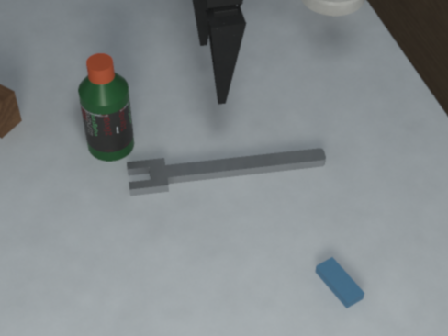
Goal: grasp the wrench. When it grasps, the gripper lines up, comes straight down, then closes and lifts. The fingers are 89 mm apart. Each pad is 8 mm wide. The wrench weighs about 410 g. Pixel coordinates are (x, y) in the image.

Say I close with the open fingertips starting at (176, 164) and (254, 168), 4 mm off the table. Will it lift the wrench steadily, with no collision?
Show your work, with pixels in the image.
Way in: a finger hits the wrench at (255, 162).
Answer: No.
